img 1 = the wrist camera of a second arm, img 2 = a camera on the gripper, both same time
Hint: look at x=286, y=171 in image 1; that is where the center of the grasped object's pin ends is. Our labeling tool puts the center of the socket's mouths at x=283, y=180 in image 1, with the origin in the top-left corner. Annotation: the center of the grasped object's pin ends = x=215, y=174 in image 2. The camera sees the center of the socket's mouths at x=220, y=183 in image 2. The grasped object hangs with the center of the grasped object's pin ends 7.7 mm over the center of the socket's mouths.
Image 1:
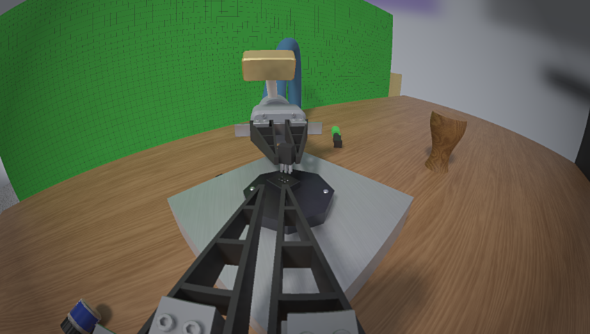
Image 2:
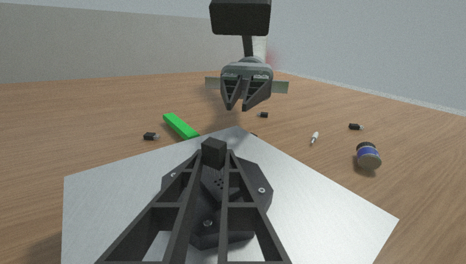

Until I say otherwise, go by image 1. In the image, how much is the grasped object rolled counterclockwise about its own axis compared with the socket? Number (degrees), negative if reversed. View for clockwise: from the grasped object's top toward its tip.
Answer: 24
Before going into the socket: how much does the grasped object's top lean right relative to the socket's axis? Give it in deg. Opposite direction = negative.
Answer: 1
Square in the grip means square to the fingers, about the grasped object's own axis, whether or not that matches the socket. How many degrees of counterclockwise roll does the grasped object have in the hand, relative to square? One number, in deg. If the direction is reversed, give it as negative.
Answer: -29
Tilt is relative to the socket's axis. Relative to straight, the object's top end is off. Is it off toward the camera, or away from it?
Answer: away
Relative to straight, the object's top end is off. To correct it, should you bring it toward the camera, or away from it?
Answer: toward
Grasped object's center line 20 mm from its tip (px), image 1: x=286, y=148
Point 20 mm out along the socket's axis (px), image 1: x=282, y=158
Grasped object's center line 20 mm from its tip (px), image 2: x=214, y=146
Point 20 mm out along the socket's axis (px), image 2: x=220, y=157
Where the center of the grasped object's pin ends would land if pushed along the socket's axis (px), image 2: x=215, y=184
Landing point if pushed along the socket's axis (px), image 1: x=286, y=179
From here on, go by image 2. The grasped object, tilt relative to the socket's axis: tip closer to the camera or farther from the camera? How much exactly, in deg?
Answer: Farther, 3°
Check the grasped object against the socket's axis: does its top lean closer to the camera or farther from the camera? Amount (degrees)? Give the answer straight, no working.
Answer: Closer, 3°
